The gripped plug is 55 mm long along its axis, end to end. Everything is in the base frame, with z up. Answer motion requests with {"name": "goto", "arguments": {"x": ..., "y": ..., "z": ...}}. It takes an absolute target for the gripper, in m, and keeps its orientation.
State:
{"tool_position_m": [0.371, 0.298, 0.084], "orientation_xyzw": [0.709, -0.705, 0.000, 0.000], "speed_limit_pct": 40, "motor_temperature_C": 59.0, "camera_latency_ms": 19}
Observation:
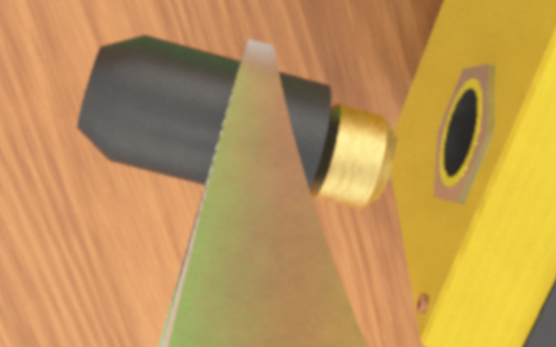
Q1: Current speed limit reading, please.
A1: 40%
